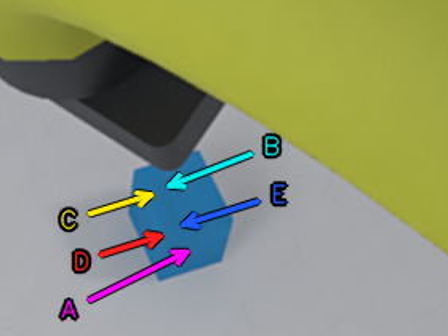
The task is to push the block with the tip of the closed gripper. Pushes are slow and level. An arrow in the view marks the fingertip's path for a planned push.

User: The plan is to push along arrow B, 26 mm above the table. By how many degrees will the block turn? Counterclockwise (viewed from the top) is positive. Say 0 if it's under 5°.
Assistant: 44
